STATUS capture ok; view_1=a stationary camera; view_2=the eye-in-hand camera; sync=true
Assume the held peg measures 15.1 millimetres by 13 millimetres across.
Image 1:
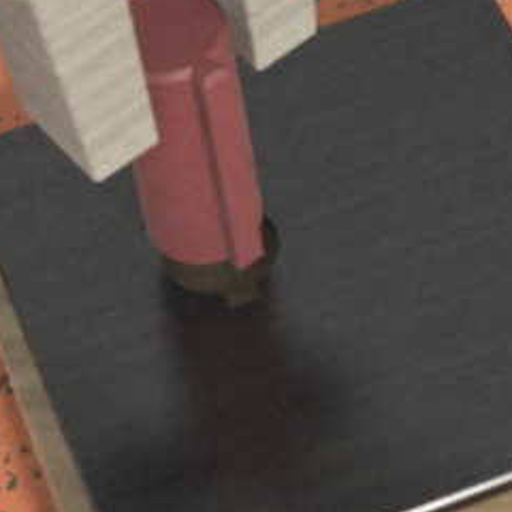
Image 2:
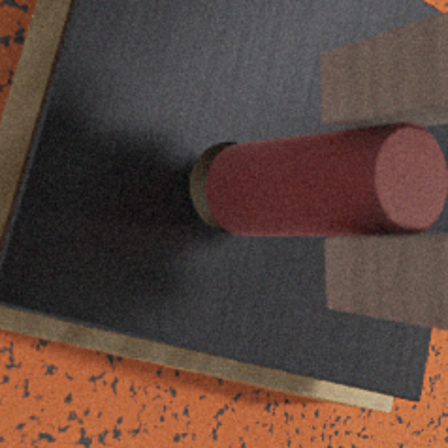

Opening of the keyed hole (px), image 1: [220, 247]
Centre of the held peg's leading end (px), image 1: [205, 220]
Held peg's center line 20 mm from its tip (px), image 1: [182, 111]
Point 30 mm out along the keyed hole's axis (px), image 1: [187, 64]
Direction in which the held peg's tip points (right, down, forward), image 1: [0.05, 0.65, 0.76]
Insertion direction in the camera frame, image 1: [0.05, 0.71, 0.70]
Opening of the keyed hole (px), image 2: [232, 187]
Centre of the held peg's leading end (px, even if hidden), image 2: [242, 189]
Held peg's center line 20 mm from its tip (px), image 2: [334, 183]
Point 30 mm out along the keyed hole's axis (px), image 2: [356, 163]
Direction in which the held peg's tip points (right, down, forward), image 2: [-0.68, 0.02, 0.73]
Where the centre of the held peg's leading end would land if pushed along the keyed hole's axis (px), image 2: [226, 192]
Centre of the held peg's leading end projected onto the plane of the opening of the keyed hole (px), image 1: [210, 246]

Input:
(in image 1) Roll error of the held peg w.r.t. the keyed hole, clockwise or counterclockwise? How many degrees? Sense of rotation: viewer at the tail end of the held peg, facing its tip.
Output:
18.2 degrees counterclockwise

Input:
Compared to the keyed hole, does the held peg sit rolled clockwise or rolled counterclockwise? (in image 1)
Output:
Counterclockwise

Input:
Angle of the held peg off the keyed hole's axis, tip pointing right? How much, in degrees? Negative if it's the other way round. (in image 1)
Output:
0.9

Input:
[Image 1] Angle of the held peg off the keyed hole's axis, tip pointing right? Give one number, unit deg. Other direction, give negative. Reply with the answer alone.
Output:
0.9

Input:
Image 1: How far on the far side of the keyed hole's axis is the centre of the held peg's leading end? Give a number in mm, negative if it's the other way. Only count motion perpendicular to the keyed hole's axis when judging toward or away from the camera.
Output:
0.4

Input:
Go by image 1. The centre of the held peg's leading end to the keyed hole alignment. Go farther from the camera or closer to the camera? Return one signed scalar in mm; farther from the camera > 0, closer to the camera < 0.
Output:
-0.4

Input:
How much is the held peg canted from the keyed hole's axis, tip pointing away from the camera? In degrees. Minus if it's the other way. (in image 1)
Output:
5.1

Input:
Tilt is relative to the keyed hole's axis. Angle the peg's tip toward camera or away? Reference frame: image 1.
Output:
toward

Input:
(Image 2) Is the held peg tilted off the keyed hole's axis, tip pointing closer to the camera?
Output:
Yes

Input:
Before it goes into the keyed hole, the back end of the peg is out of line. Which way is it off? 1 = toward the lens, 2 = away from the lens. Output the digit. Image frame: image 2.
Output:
2
